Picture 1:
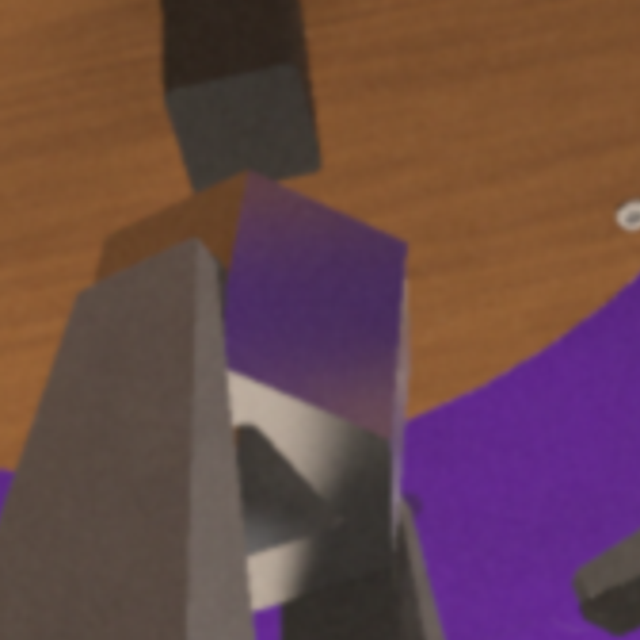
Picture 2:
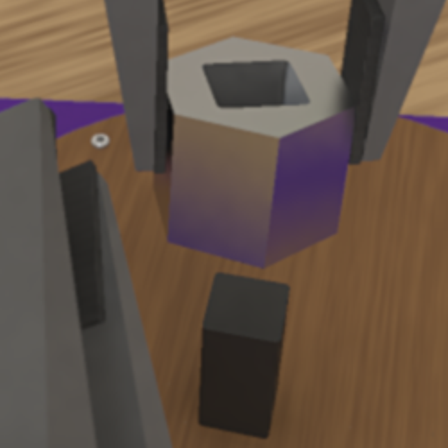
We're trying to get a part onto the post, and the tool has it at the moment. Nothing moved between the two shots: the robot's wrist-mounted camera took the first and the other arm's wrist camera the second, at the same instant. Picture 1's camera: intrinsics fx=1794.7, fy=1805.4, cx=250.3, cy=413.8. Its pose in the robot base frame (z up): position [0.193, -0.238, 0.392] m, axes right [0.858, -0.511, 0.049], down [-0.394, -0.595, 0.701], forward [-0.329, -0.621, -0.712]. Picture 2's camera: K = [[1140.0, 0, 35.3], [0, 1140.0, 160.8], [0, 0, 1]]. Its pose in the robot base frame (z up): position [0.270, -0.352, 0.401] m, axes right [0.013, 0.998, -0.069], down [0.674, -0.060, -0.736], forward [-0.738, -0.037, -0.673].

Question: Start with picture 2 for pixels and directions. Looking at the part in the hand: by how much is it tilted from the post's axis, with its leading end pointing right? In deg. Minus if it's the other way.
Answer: -1
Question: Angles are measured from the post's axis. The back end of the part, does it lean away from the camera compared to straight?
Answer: Yes
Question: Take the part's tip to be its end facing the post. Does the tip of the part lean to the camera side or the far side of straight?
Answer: It leans to the camera side, by 10°.
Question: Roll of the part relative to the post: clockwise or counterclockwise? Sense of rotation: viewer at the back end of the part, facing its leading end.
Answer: Counterclockwise
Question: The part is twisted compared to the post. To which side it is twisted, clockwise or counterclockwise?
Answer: Counterclockwise
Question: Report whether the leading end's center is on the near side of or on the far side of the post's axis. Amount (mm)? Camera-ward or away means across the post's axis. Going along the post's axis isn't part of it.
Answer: Far side, 0.2 mm
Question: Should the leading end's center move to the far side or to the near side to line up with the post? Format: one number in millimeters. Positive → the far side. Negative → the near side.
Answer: -0.2
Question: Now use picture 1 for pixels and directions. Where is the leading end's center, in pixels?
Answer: [261, 302]
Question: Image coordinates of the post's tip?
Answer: [244, 132]
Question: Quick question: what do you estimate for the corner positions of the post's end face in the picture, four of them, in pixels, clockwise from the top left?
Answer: [160, 92], [296, 61], [324, 171], [195, 199]
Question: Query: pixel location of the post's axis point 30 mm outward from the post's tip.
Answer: [261, 350]
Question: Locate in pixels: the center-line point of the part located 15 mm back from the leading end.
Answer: [240, 430]
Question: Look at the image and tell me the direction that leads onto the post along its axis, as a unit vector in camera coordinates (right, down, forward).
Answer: [-0.05, -0.70, 0.71]
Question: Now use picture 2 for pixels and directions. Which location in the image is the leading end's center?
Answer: [241, 210]
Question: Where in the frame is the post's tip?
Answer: [246, 306]
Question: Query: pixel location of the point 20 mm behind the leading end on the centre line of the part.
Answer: [253, 96]
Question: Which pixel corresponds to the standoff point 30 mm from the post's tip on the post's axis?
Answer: [258, 173]
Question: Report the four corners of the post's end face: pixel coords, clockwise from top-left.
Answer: [215, 271], [290, 284], [280, 342], [201, 328]
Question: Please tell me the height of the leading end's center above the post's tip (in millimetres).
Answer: 21.8 mm
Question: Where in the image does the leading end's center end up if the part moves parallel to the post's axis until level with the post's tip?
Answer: [234, 303]
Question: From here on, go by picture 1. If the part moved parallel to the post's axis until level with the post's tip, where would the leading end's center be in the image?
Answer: [248, 149]
